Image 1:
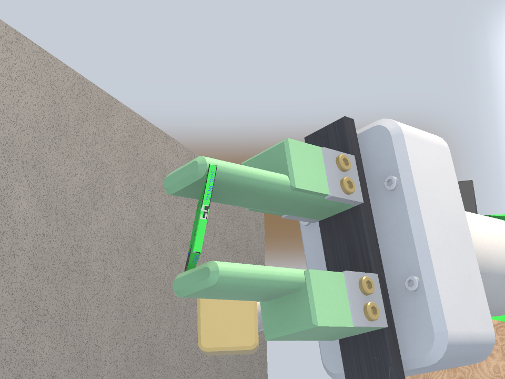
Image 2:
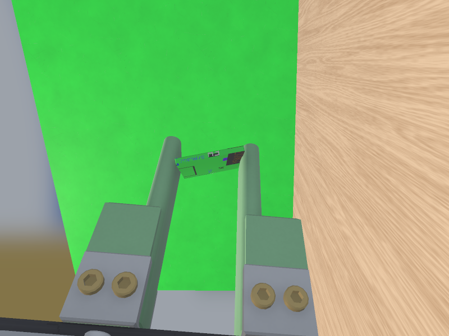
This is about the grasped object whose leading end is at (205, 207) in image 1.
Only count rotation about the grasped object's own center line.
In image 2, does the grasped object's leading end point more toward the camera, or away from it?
Away
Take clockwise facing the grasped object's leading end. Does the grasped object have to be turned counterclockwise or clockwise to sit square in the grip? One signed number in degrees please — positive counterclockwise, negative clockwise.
+16
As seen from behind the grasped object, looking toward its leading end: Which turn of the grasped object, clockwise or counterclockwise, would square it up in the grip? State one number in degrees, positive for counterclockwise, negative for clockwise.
-16
